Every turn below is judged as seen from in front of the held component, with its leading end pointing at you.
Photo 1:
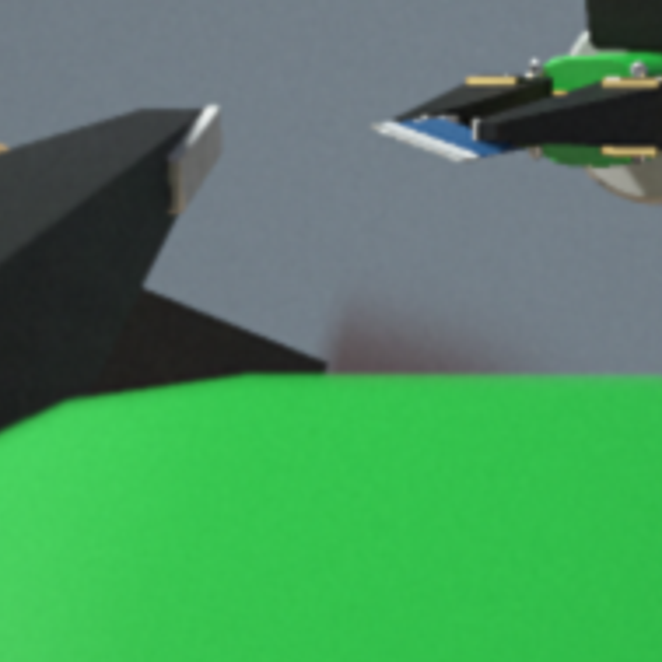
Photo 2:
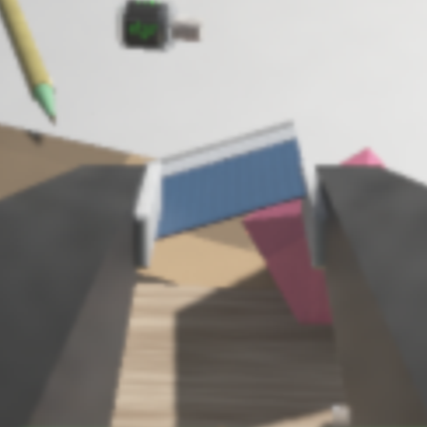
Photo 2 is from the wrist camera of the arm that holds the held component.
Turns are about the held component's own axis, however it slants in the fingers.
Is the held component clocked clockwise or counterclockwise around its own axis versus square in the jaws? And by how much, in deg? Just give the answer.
17° clockwise

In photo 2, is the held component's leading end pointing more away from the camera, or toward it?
away

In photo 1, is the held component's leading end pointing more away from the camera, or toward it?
toward

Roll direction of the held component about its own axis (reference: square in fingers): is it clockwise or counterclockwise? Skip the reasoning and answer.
clockwise
